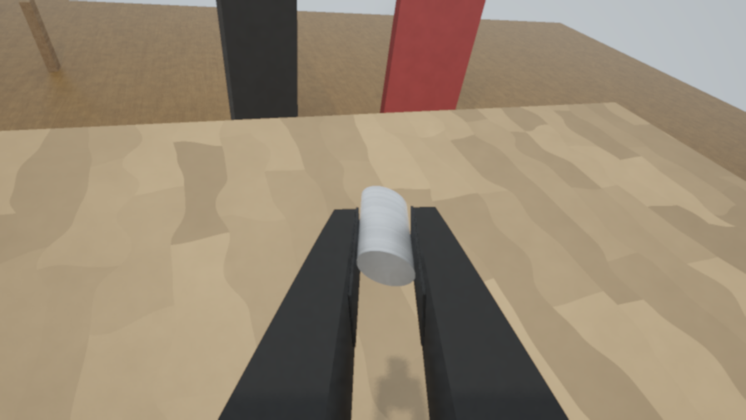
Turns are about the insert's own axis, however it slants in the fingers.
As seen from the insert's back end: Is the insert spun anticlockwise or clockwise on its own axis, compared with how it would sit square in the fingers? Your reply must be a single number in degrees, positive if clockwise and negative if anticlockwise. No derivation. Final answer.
30

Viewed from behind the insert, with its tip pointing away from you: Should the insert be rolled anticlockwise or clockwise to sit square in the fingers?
anticlockwise

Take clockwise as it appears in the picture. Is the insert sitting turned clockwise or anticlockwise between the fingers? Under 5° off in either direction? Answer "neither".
clockwise
